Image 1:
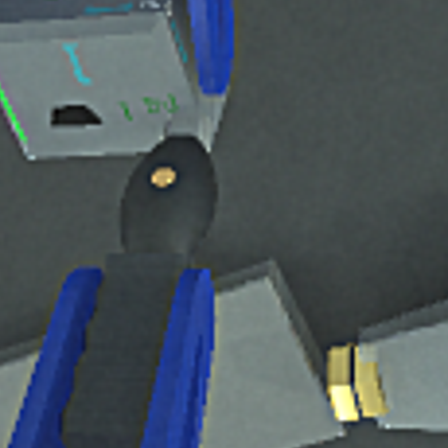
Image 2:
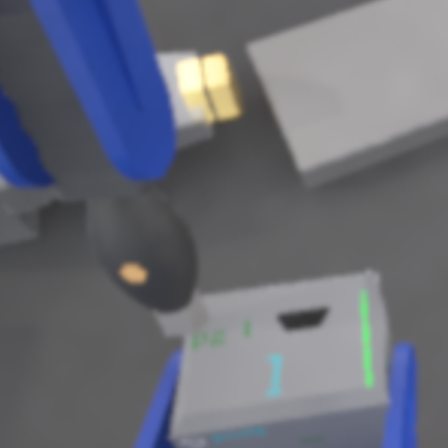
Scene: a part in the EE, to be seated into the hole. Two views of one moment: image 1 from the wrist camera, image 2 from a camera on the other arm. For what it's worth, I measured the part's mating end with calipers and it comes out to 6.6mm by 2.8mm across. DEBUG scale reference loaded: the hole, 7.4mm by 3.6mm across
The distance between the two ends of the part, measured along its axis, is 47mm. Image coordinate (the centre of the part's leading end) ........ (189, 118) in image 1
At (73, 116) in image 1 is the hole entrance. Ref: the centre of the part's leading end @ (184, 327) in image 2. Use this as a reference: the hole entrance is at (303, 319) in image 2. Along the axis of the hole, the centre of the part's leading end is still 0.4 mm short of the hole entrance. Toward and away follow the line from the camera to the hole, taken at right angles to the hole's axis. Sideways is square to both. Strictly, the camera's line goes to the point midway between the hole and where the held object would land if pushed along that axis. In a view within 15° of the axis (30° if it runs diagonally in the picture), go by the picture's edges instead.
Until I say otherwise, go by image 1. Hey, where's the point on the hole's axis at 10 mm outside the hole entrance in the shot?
(48, 166)
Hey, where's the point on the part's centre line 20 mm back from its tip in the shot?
(161, 236)
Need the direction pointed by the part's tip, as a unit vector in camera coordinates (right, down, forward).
[-0.01, -0.70, 0.71]
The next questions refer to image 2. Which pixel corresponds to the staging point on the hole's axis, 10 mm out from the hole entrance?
(288, 271)
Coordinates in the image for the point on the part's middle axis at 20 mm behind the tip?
(129, 213)
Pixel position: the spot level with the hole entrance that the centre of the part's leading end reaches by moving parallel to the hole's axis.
(185, 329)
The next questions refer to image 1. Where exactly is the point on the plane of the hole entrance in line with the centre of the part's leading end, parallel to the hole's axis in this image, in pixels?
(189, 116)
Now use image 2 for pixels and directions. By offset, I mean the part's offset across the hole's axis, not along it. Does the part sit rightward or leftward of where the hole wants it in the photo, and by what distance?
Leftward, 15 mm
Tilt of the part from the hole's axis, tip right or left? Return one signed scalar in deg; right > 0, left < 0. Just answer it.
0.2
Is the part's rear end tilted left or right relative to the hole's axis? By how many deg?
0.2 deg left
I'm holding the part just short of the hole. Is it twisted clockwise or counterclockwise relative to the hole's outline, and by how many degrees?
Clockwise, 7.7 degrees.
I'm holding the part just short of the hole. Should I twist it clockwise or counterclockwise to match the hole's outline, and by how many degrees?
Counterclockwise, 7.7 degrees.
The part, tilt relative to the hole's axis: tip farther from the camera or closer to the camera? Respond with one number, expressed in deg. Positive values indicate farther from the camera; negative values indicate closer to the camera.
-5.7
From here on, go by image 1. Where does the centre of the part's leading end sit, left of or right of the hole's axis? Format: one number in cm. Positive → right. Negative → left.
1.4
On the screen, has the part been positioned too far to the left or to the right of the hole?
It has been positioned too far to the right.
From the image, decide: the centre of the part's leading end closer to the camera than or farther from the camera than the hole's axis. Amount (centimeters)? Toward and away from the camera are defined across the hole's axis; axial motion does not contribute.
0.8 cm closer
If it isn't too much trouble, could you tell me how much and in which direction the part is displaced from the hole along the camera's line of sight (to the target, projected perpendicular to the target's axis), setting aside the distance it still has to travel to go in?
8 mm toward the camera
